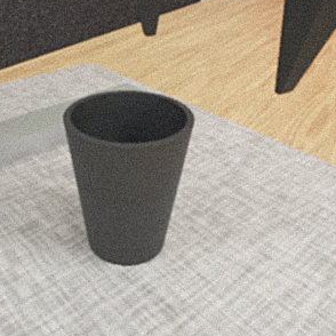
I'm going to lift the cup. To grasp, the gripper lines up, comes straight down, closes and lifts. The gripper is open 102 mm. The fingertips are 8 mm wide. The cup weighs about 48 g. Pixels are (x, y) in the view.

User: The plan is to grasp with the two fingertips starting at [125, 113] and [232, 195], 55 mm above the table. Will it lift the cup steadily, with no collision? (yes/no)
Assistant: no
